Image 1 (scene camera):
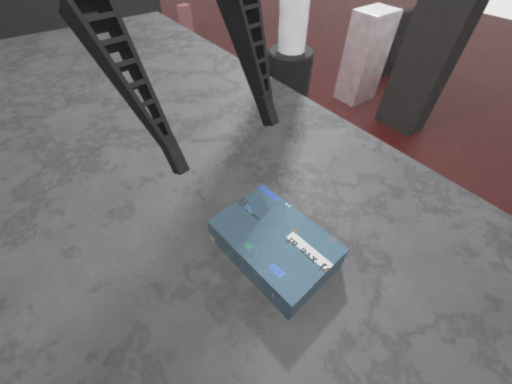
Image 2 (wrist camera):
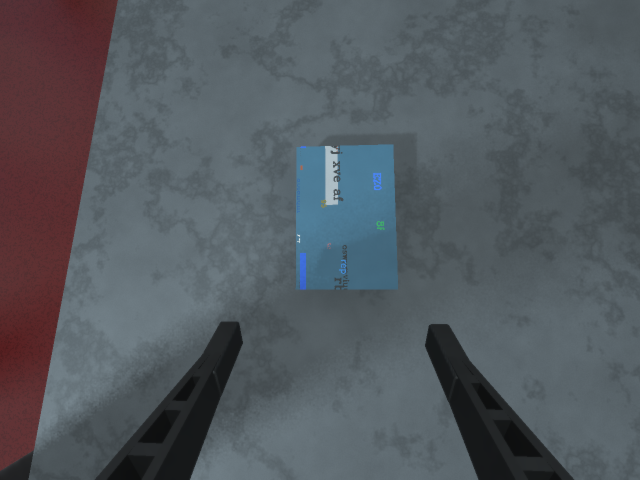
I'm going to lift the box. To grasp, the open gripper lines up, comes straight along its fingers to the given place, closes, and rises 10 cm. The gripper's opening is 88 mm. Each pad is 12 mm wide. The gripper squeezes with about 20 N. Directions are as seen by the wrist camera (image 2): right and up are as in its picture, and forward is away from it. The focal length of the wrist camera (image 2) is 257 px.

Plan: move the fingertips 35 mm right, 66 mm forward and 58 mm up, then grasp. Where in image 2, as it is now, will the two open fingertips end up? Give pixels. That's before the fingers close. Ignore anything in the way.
(316, 222) and (437, 221)

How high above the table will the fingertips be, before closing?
18 mm

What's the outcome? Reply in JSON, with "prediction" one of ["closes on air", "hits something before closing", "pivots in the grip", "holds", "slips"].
{"prediction": "hits something before closing"}

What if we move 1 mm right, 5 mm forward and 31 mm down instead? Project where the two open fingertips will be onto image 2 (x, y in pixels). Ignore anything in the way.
(246, 390) and (423, 394)

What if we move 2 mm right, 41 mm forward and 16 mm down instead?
(264, 334) and (402, 336)

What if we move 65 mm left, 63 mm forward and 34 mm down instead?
(179, 349) and (299, 351)

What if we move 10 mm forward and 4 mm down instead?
(247, 334) and (418, 336)
